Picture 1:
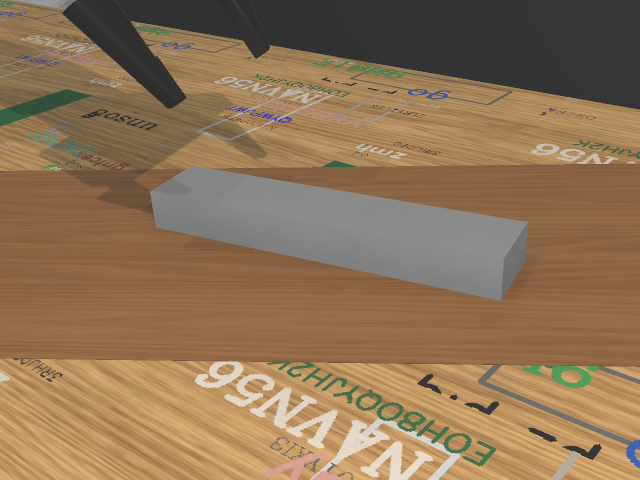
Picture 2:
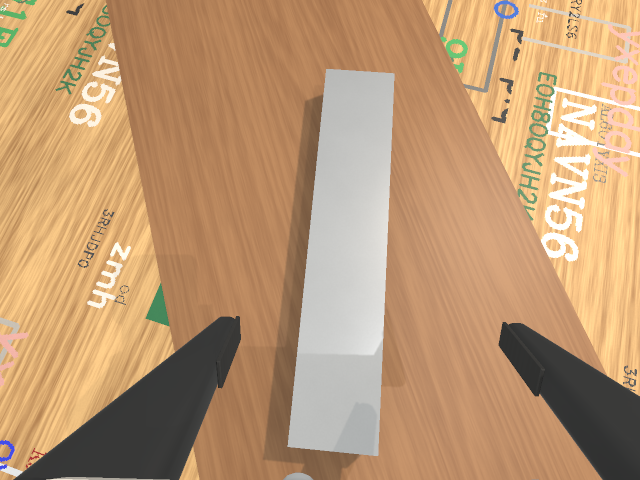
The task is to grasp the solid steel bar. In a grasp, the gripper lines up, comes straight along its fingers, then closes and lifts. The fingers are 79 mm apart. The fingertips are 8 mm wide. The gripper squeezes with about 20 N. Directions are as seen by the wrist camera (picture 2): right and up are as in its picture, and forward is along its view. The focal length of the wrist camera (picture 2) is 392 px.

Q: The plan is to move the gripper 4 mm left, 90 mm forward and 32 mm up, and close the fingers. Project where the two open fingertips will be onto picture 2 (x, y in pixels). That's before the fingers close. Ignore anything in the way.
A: (266, 230) and (414, 232)

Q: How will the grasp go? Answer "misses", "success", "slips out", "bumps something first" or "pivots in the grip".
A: success

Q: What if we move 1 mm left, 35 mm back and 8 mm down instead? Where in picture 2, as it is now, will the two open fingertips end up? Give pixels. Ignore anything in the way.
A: (204, 401) and (570, 411)

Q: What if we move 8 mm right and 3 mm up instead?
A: (266, 318) and (526, 324)

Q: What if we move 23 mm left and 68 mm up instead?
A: (167, 107) and (425, 110)
